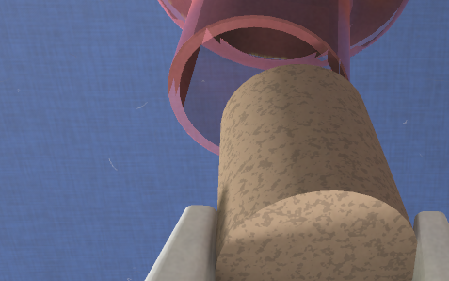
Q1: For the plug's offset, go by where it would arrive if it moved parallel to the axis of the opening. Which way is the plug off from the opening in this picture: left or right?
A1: right

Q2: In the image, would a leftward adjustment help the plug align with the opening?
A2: Yes

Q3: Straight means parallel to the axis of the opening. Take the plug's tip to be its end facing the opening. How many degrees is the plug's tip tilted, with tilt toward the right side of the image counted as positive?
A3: -8°

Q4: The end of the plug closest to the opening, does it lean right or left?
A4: It leans left.

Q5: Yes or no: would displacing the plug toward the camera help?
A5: Yes

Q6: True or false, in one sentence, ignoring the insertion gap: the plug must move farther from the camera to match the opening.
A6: False, it must not move farther from the camera.
